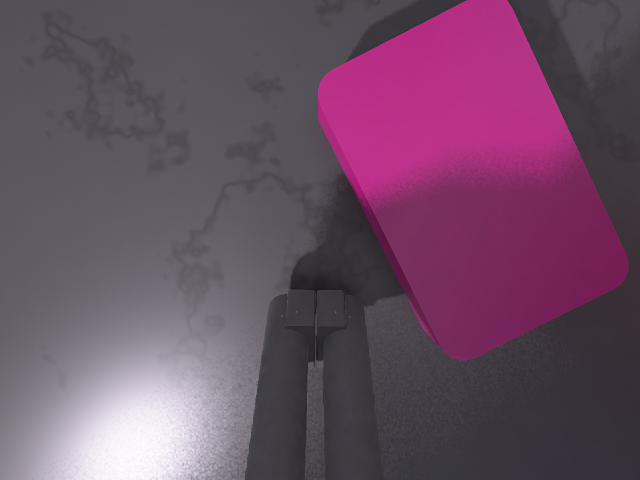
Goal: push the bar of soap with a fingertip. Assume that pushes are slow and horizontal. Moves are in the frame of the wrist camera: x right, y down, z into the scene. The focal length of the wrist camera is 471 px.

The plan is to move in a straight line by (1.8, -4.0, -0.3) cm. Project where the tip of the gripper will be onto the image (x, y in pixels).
(380, 171)

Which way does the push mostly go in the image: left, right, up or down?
up

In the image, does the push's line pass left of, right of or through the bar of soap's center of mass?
Left of it

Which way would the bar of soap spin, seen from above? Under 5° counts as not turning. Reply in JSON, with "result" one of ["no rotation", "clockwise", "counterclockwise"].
{"result": "clockwise"}

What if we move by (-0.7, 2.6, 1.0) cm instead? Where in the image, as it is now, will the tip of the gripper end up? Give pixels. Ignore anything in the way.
(292, 389)

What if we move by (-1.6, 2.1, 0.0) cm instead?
(261, 383)
